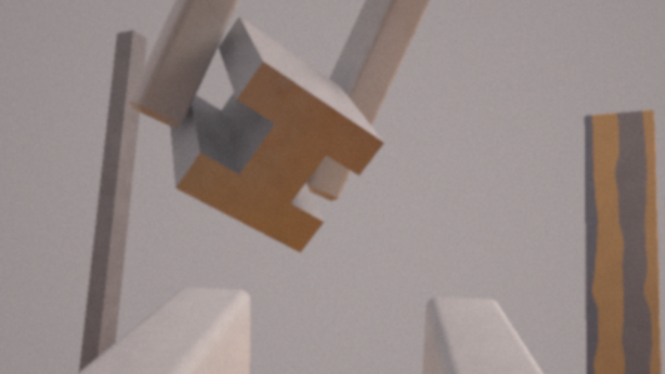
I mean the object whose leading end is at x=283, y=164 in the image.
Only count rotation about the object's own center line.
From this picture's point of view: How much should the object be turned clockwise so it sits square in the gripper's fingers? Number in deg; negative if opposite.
-5

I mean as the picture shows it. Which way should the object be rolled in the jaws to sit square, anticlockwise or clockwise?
anticlockwise
